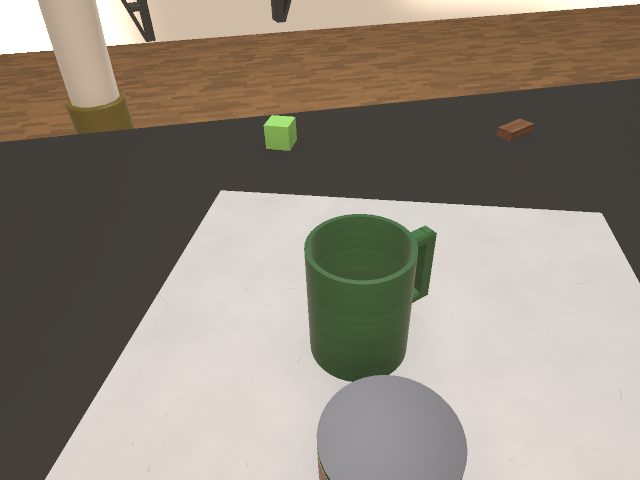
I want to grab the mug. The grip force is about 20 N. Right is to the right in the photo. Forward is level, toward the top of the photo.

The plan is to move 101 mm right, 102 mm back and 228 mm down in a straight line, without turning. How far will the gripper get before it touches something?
About 204 mm
